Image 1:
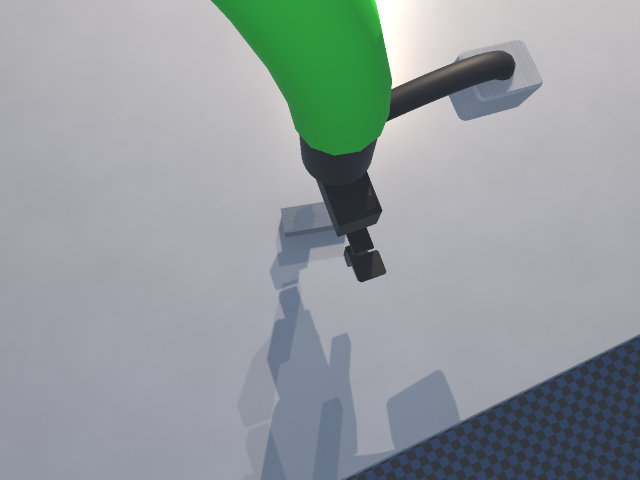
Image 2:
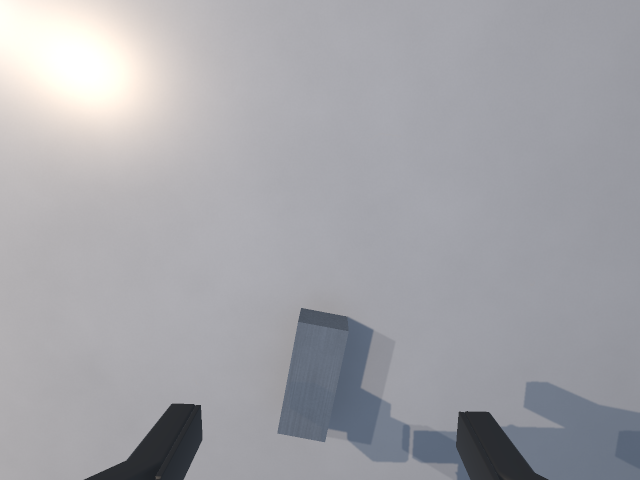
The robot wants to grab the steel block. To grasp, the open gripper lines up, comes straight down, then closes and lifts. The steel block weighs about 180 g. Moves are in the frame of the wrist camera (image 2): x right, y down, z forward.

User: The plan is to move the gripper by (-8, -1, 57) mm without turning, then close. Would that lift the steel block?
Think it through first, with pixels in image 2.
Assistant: Open fingertips: (221, 364) and (398, 369)
Their height above the table: 9 mm
Way in: clear.
The fingers overlap it by 8 mm from their tips.
Width at the pads: 24 mm
Once gripped, the pads press on it about 5° from head-on.
Weight: about 180 g
Center of mass: (312, 373), 4 mm horizontally from the middle of where it's gripped
The pads can hold that.
Answer: Yes

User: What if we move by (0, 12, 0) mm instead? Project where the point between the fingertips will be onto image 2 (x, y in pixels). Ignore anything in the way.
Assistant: (328, 462)

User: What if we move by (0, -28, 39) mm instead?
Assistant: (326, 317)

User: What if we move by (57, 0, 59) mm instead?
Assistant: (444, 367)

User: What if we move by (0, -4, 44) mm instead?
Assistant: (326, 370)
